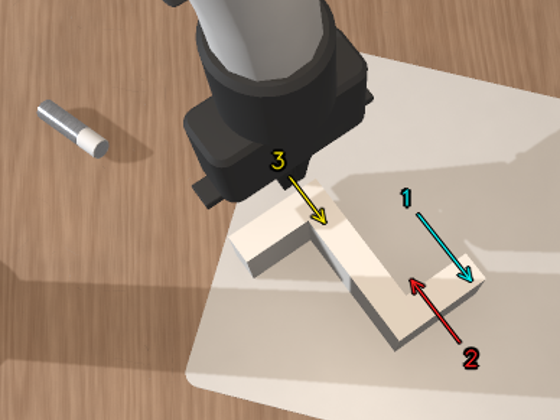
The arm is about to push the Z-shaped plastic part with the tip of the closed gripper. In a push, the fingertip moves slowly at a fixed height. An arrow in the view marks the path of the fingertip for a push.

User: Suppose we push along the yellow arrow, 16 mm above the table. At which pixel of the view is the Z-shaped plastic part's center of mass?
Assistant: (355, 266)

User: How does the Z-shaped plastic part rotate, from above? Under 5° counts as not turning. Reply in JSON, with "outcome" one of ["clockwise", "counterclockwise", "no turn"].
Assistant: {"outcome": "no turn"}
